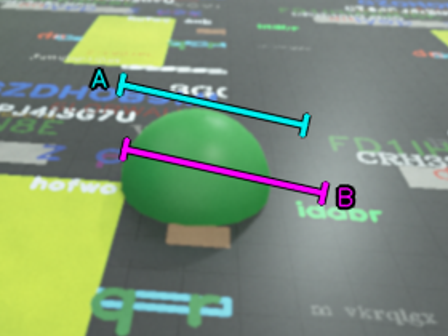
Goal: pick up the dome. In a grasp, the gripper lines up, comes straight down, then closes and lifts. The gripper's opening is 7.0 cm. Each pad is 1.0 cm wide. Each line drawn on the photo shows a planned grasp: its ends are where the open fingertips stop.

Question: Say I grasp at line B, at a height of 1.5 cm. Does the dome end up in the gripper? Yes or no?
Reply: No
